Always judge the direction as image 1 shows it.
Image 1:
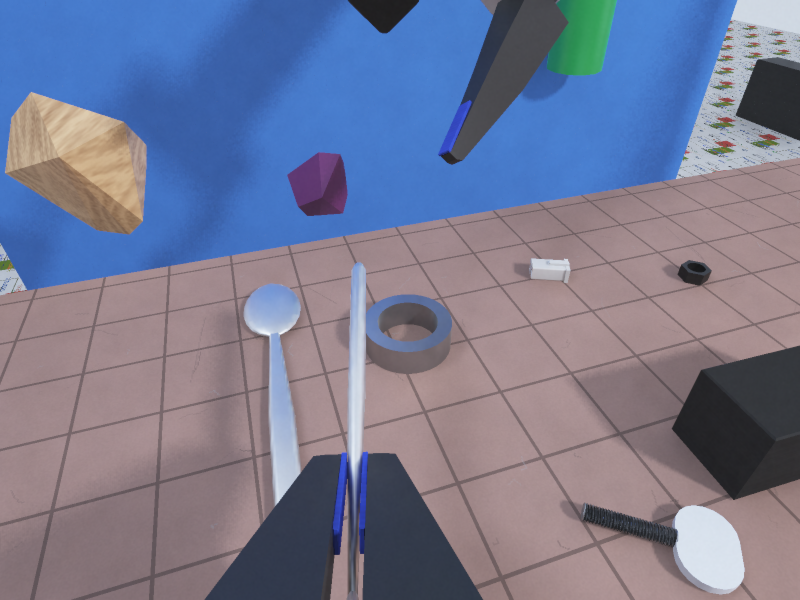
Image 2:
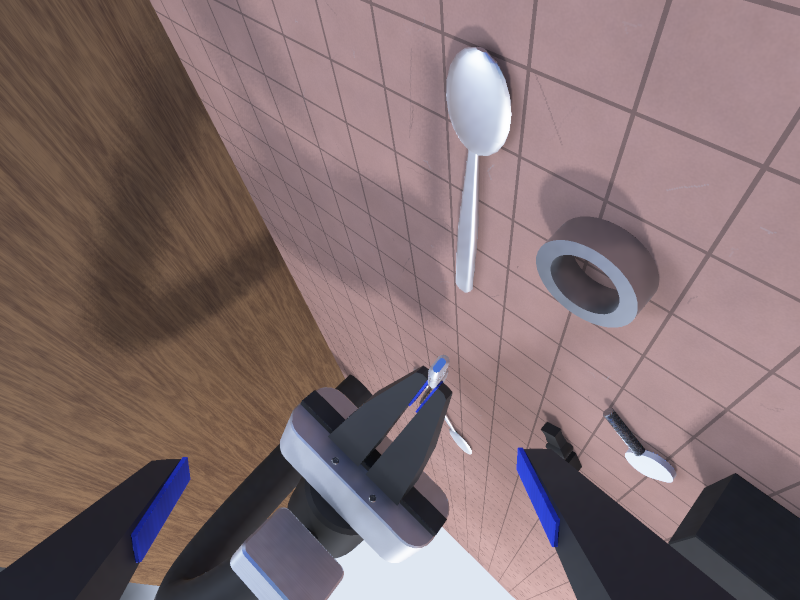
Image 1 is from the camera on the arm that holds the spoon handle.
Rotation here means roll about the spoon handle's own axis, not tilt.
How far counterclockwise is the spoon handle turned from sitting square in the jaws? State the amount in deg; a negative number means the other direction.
-4
